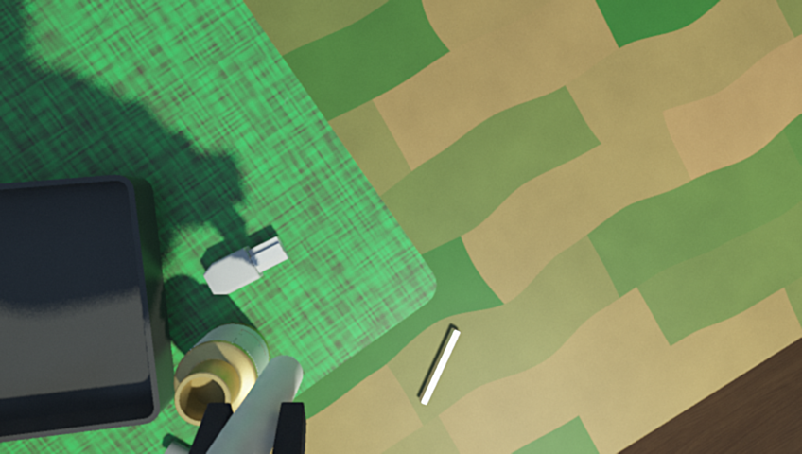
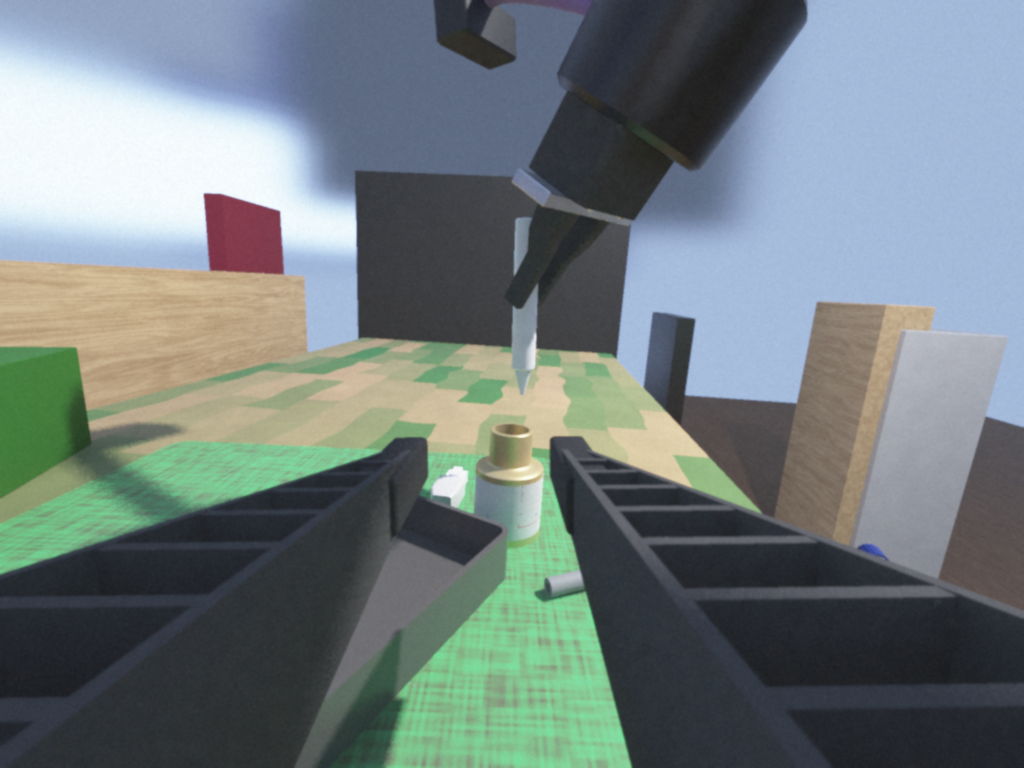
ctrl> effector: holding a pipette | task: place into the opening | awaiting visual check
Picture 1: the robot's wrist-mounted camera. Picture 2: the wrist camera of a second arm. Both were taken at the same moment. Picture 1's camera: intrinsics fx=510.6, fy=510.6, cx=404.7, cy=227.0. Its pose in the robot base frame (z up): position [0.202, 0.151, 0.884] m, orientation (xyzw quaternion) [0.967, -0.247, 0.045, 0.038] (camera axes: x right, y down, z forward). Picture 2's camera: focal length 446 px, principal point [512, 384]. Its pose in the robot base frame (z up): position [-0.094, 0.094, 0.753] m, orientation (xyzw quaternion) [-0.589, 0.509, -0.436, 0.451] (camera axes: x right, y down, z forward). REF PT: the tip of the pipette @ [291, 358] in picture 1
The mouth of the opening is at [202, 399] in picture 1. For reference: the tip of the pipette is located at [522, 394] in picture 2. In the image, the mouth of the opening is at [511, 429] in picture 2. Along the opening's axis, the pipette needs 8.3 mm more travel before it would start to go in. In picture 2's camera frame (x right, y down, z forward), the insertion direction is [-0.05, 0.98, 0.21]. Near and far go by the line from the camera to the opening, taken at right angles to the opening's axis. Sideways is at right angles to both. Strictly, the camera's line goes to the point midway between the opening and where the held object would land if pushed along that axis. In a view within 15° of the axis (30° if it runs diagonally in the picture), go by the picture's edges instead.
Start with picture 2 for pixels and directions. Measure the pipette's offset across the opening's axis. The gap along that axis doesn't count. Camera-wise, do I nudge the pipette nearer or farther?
nearer
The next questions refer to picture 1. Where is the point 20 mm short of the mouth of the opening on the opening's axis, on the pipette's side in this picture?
[185, 421]
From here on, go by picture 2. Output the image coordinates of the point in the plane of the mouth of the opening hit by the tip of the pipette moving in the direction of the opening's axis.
[521, 408]
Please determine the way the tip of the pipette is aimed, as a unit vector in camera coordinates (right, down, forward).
[-0.03, 0.97, 0.26]
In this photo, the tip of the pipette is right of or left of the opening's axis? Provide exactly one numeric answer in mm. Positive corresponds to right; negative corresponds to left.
4
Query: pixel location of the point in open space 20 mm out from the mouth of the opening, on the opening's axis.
[514, 389]
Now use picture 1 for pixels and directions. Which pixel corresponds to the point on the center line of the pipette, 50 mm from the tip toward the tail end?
[260, 415]
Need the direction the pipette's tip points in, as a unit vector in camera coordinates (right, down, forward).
[-0.05, -0.05, 1.00]
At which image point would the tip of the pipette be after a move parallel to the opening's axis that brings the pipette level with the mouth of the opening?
[294, 352]
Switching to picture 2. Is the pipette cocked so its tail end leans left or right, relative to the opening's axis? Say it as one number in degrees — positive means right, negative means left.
-2
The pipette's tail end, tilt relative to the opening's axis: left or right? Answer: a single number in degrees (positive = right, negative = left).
-2
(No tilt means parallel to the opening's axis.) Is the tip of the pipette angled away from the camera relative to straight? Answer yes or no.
yes
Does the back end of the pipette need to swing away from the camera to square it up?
Yes
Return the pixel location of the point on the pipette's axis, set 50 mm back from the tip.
[525, 306]
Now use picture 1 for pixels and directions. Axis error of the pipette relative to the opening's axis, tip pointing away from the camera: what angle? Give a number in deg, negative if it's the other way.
-2
